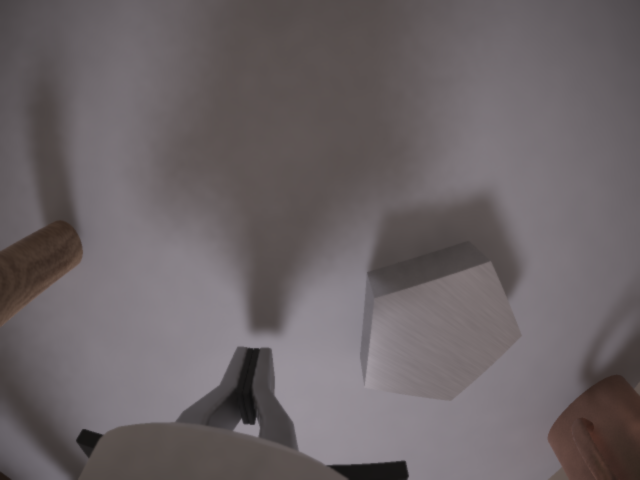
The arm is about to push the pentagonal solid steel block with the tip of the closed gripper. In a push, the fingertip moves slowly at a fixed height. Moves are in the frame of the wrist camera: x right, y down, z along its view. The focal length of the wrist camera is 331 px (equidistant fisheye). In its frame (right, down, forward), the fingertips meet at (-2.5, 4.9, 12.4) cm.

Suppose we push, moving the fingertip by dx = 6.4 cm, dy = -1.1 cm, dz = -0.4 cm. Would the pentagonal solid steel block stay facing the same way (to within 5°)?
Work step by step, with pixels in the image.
The push goes from (256, 363) to (421, 339).
In the image, it goes mostly right.
The center of mass is at (437, 329). Projected to the push's height, it's at (440, 334).
The push's line passes through the center of mass.
Pushing right, through the center of mass, slides it with almost no turn.
Answer: Yes

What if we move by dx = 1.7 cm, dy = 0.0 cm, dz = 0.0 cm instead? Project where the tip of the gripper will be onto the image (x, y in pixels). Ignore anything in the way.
(297, 364)

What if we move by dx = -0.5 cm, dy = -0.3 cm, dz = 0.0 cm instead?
(243, 355)

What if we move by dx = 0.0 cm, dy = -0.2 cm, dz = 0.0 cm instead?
(256, 358)
